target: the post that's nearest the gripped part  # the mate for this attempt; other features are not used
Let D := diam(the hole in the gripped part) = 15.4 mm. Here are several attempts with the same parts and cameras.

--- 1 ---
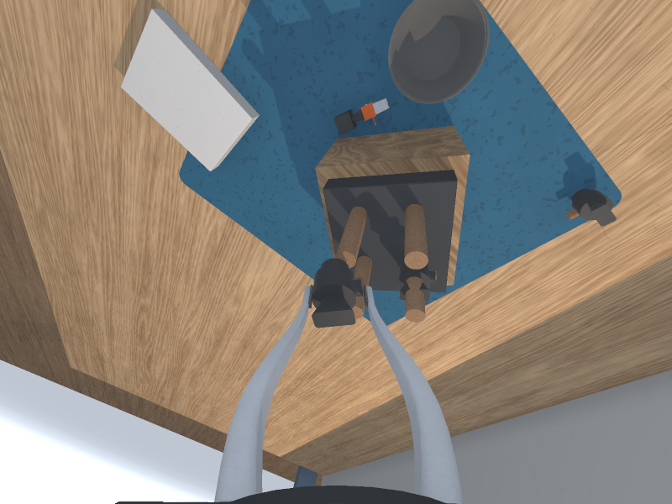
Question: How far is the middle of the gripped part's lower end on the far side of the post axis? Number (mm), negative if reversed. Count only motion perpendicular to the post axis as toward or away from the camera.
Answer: 6.0
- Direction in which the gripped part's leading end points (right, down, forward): [0.01, -0.61, 0.80]

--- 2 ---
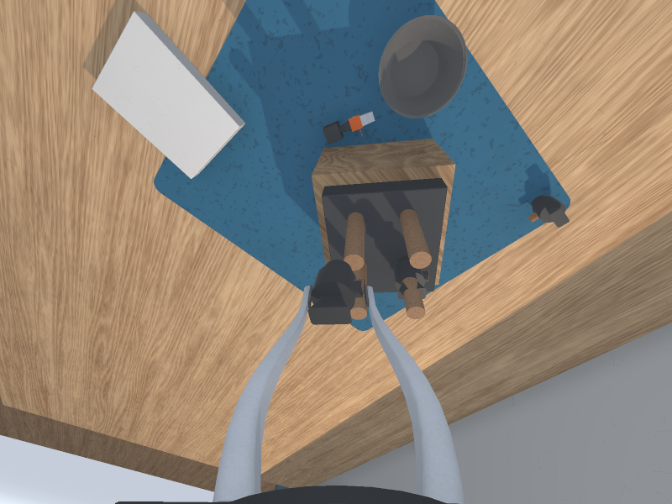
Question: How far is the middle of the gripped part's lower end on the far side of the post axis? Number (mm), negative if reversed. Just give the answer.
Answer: 0.7
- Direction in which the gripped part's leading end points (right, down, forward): [0.11, -0.52, 0.84]

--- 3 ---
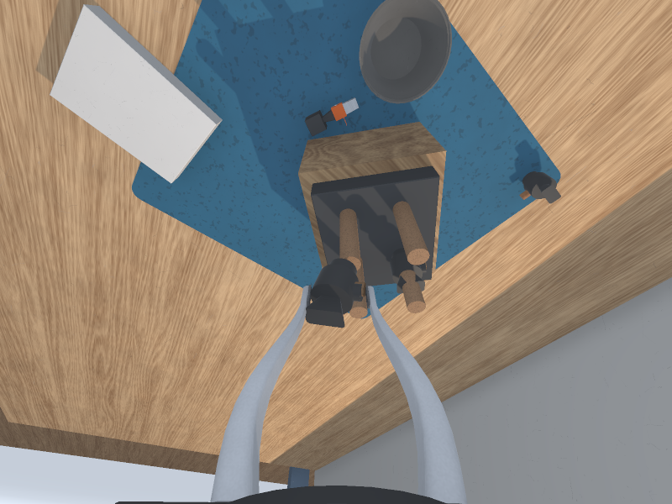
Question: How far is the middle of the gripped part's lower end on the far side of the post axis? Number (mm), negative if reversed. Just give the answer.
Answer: -0.5
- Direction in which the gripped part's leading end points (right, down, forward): [0.27, -0.60, 0.76]

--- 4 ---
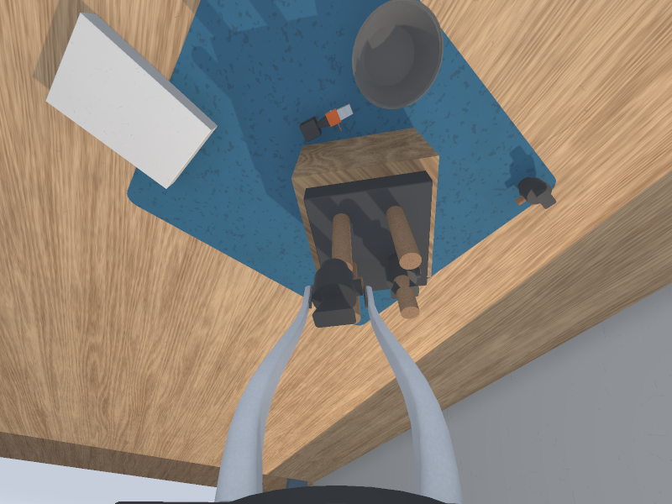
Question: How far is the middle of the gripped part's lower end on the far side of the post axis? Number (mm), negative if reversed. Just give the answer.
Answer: -0.2
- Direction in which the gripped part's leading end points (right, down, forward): [-0.01, -0.59, 0.81]

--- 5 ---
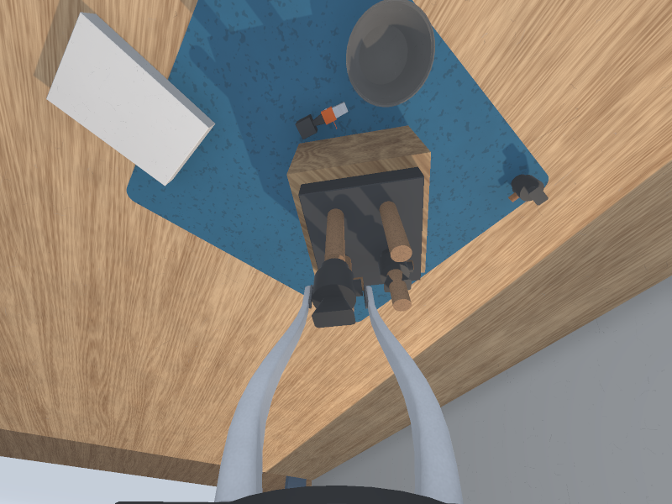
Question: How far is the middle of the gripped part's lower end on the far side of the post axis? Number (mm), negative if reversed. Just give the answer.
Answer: 0.0
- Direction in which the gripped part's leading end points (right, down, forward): [0.01, -0.61, 0.80]

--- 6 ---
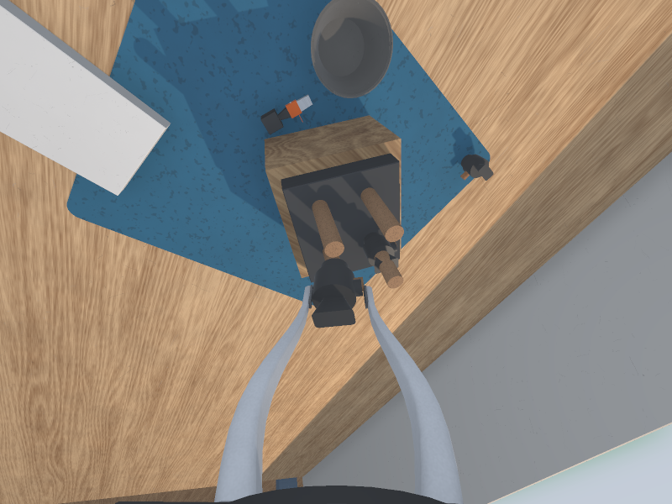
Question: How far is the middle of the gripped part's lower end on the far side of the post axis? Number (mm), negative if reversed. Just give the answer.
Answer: 1.0
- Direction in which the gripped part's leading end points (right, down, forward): [0.01, -0.61, 0.80]

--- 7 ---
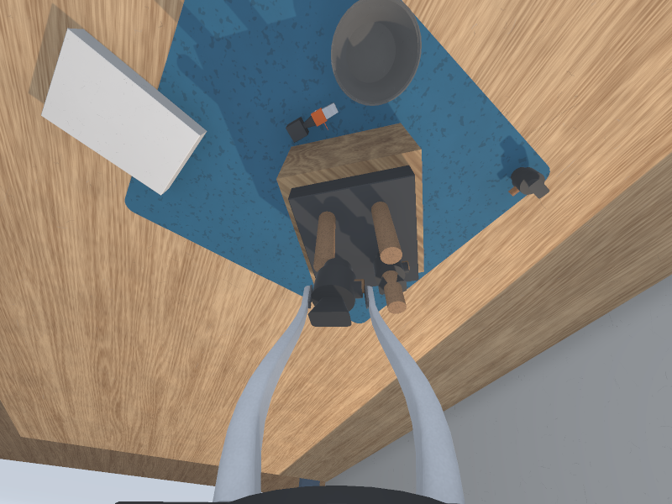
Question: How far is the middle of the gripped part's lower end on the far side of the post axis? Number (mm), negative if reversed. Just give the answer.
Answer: -1.0
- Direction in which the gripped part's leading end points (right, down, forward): [0.11, -0.62, 0.78]

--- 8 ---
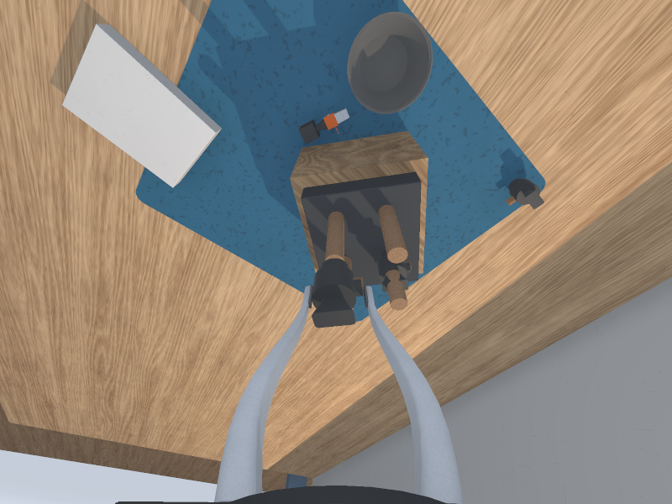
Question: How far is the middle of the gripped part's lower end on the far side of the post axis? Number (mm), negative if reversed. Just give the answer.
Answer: -6.9
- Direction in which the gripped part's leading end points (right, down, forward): [0.01, -0.61, 0.80]
